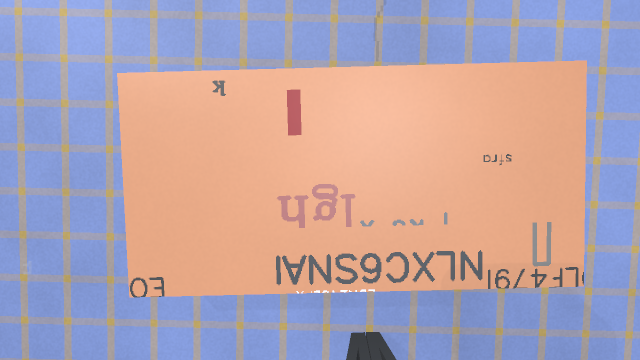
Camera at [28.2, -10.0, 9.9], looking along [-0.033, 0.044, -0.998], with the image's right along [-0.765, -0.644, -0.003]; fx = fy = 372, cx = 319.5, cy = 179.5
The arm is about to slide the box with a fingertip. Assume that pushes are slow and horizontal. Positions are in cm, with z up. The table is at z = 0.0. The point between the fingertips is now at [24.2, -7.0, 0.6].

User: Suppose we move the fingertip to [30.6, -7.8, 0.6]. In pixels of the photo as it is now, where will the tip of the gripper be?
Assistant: [191, 167]

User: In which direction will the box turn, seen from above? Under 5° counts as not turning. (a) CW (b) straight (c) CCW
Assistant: a

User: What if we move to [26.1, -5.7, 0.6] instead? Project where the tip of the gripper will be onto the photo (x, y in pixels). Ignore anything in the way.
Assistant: [278, 341]

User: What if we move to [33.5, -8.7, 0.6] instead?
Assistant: [124, 65]
